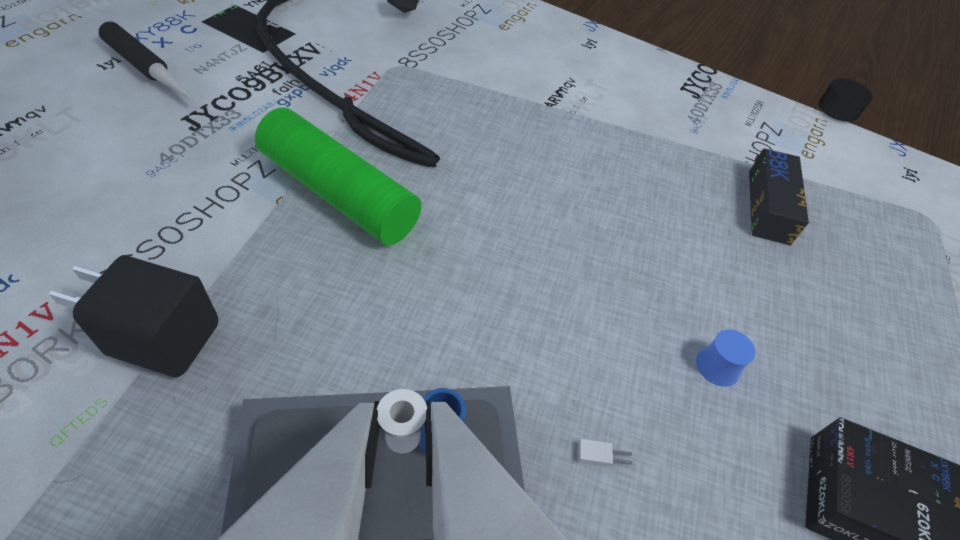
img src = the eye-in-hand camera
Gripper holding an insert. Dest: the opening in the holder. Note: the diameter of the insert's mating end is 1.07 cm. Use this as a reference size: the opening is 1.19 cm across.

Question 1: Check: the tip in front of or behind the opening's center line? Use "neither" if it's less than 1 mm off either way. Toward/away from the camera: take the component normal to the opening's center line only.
in front
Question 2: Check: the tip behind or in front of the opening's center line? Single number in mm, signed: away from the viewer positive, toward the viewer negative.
-11
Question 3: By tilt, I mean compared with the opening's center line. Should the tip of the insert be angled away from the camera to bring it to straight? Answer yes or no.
yes
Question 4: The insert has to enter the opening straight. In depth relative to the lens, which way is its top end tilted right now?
Away from the lens
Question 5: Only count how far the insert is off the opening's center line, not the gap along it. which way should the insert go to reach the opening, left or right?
right
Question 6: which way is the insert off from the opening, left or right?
left
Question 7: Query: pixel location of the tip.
(403, 436)
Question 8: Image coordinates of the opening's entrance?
(442, 408)
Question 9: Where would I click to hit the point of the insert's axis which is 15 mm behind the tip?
(402, 414)
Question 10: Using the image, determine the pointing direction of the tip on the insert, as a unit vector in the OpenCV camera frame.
[-0.09, 0.64, 0.76]
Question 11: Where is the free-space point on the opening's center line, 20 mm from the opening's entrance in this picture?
(445, 380)
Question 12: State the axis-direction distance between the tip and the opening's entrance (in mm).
3 mm
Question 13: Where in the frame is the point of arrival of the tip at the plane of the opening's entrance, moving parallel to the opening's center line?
(403, 439)
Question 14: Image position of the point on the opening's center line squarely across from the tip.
(443, 405)
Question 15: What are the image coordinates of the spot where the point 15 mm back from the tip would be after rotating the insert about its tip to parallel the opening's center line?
(402, 416)
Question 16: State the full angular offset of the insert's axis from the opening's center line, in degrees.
2 degrees
